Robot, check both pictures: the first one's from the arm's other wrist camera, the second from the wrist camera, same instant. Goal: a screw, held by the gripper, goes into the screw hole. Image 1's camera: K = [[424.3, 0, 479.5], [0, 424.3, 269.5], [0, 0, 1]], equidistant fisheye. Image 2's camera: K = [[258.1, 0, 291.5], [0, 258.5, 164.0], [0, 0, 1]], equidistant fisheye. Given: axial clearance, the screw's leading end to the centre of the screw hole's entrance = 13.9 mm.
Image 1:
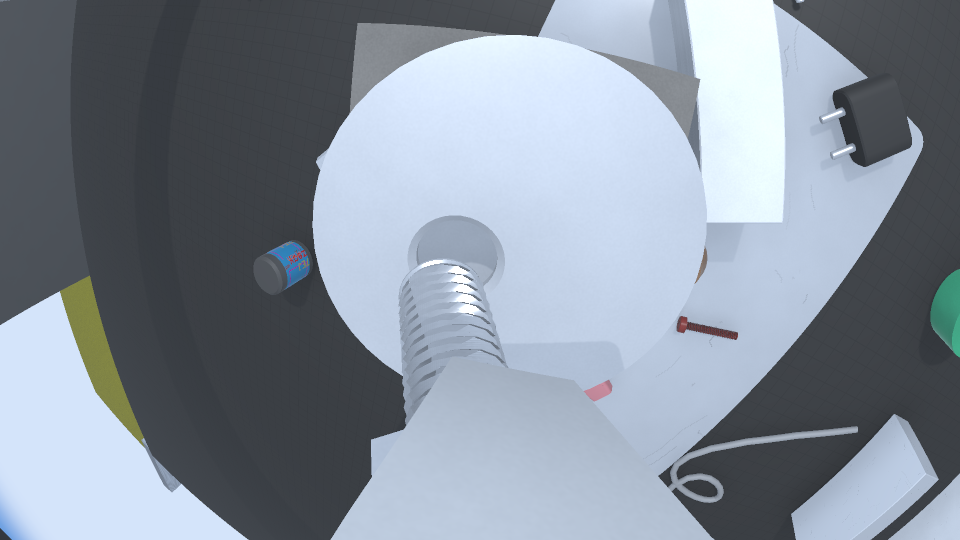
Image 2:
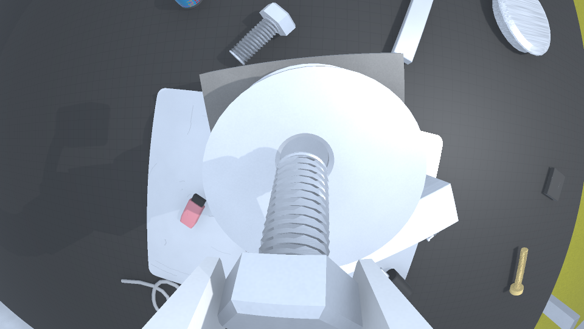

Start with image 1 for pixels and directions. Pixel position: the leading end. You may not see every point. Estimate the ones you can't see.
(440, 291)

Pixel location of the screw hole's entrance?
(455, 261)

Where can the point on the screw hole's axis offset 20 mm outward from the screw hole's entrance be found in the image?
(447, 300)

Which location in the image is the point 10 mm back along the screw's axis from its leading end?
(445, 319)

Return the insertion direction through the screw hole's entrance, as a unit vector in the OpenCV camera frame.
[0.04, -0.44, 0.90]

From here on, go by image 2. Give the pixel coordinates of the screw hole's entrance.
(304, 161)

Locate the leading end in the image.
(302, 171)

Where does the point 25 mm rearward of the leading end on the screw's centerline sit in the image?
(297, 223)

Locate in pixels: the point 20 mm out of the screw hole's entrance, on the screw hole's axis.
(307, 183)

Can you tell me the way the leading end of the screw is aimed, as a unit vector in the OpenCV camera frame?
[0.09, -0.62, 0.78]

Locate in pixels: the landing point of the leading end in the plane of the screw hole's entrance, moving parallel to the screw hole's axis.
(300, 157)

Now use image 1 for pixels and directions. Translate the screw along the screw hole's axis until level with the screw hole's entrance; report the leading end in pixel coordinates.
(447, 265)

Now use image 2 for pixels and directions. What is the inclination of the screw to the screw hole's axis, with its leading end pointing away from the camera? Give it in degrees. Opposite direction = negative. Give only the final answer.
-14

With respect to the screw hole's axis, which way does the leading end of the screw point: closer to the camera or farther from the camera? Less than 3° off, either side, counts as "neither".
closer

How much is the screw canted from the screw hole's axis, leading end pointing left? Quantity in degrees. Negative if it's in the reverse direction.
-7

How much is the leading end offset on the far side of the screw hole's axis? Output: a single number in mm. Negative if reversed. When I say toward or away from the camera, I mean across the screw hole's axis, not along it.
-2.2

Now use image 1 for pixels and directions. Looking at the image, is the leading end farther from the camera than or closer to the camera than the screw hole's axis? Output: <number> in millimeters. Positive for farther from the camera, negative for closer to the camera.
+1.7

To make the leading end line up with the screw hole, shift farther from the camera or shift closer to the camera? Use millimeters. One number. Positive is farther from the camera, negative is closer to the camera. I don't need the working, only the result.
-1.7
